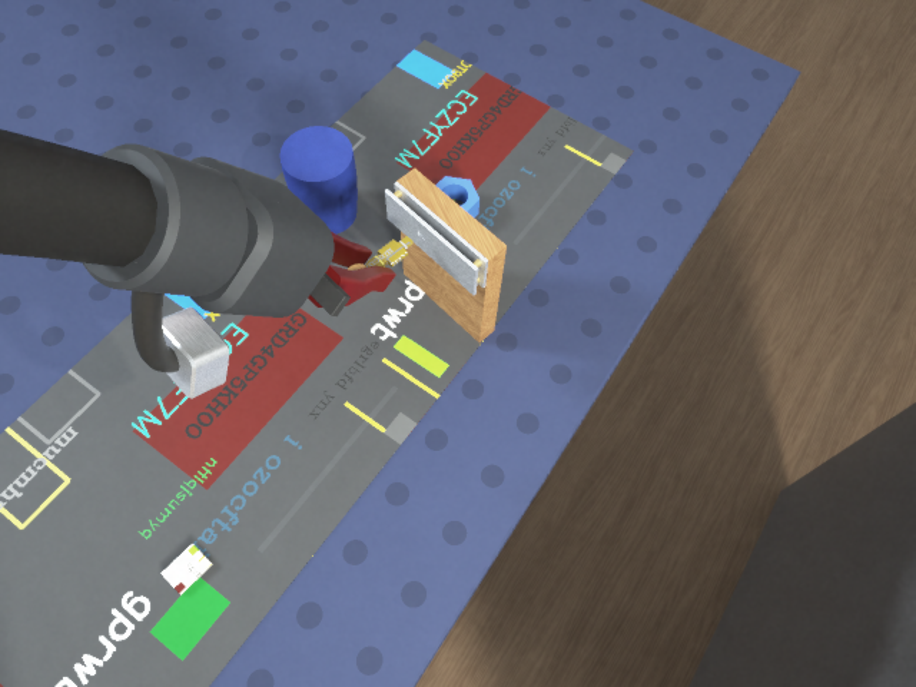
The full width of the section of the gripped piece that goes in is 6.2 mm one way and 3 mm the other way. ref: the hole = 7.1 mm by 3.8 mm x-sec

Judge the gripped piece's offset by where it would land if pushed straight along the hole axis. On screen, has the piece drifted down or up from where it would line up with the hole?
Up

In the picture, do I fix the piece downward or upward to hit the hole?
Fix it downward in the picture.
